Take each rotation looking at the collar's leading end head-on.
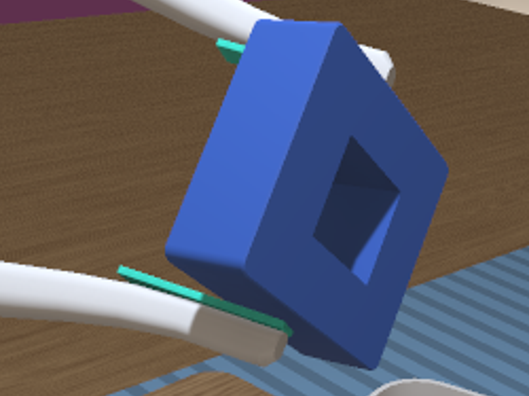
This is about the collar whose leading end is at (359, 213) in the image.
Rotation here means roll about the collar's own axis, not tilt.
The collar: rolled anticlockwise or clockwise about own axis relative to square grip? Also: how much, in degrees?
0°
